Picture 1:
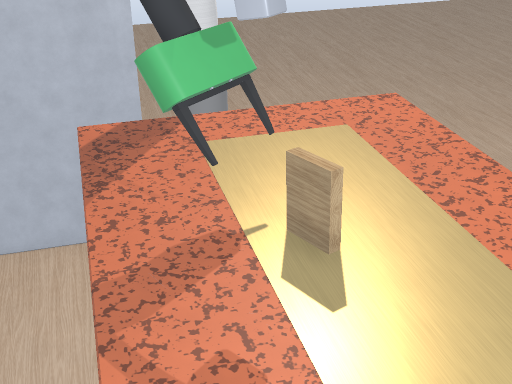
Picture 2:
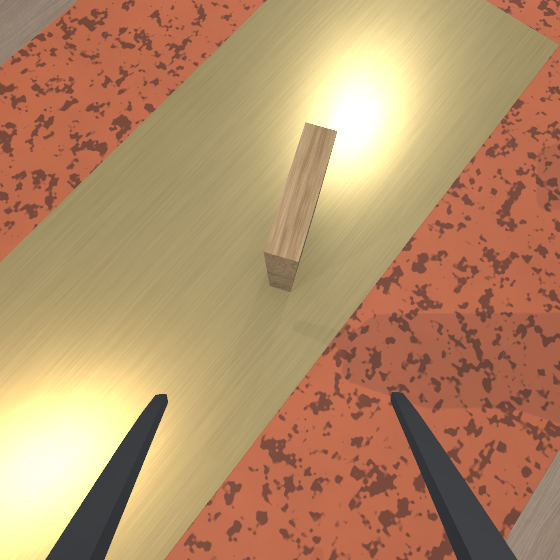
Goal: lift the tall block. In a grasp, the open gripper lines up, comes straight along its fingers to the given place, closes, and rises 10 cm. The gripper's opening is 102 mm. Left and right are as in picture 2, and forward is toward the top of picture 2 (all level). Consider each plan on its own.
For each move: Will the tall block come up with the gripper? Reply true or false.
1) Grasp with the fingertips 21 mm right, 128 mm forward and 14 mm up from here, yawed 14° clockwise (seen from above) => false
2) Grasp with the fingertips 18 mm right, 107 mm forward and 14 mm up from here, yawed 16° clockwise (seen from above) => true
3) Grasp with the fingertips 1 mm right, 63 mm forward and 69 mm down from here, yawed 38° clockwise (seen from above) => false
